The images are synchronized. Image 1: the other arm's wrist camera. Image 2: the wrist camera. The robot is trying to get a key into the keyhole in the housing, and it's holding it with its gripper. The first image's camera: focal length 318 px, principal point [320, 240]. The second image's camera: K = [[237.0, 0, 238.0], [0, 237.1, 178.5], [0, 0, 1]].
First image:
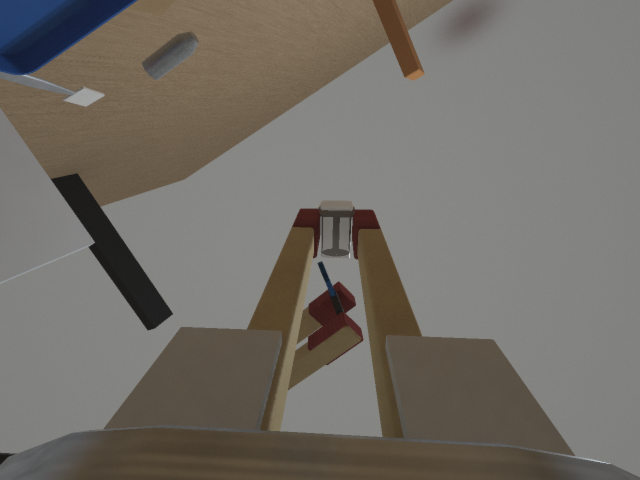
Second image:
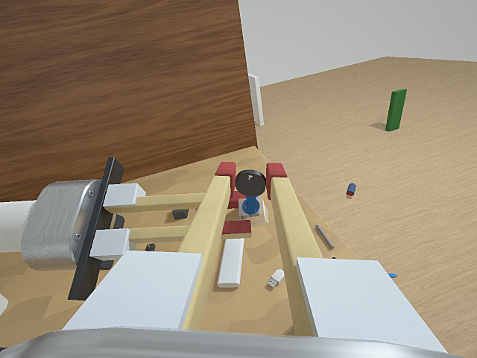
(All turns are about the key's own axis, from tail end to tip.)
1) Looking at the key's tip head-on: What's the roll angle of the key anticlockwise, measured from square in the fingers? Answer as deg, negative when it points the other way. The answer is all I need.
6
